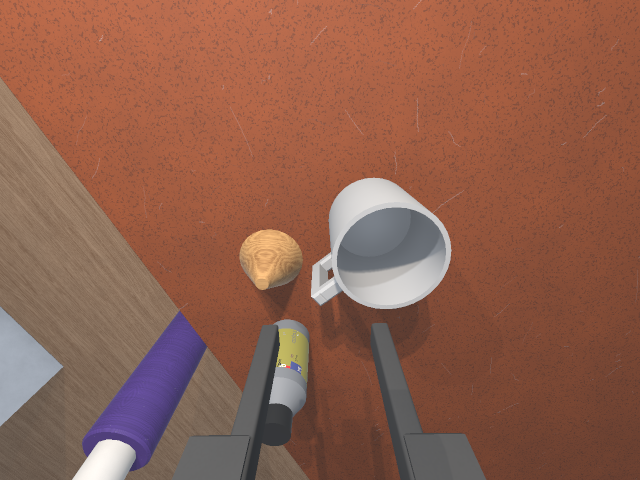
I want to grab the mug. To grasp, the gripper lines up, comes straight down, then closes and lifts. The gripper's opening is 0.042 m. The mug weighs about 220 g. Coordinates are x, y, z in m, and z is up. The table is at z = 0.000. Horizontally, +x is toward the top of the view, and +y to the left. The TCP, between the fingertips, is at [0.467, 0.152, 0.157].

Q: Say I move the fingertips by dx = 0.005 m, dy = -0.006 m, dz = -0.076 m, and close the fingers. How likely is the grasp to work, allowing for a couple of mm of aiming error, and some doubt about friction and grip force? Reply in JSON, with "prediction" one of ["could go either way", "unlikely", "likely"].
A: {"prediction": "could go either way"}

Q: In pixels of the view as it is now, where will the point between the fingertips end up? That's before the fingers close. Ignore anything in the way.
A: [332, 253]

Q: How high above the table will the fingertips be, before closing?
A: 0.081 m

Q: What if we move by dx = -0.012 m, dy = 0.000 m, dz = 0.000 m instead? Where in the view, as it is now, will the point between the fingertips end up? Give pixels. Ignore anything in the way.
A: [324, 353]

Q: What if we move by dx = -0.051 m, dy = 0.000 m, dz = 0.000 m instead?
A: [324, 409]
